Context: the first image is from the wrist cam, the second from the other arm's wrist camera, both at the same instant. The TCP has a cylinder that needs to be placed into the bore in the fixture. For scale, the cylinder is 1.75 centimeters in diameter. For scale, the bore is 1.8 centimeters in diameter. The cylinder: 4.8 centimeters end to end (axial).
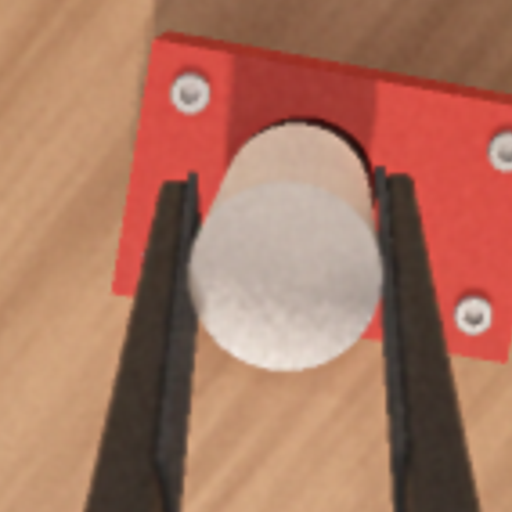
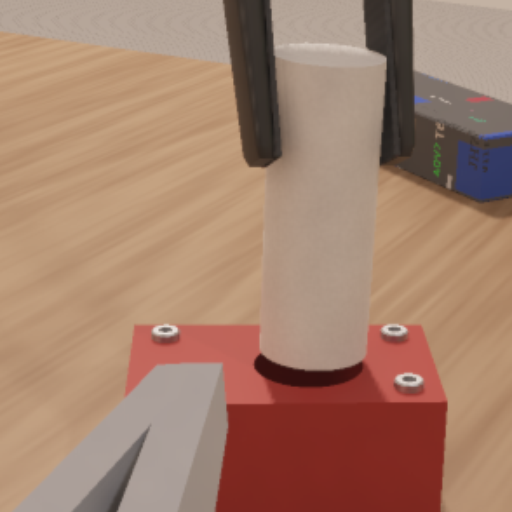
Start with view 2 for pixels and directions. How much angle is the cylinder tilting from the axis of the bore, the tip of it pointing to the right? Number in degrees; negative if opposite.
-1.7

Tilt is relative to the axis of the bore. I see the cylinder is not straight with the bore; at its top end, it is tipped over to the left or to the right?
It is tipped to the right.

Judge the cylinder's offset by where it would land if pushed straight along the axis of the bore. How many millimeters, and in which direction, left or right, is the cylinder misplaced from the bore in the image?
0.7 mm, right

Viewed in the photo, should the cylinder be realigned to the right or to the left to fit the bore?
Left

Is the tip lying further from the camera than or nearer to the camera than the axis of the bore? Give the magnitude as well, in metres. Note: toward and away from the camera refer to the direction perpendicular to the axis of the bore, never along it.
further, 0.0007 m
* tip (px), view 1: (296, 196)
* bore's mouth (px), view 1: (302, 190)
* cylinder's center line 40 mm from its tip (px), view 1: (287, 260)
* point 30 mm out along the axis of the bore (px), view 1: (307, 231)
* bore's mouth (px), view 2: (308, 364)
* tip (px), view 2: (313, 348)
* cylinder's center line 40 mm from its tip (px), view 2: (325, 105)
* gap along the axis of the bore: 0.0025 m
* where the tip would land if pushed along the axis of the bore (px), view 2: (312, 362)
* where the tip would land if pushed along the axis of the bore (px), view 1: (296, 193)

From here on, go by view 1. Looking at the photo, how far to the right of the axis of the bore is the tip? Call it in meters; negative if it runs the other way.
-0.0008

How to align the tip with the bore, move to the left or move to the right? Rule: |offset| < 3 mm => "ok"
ok
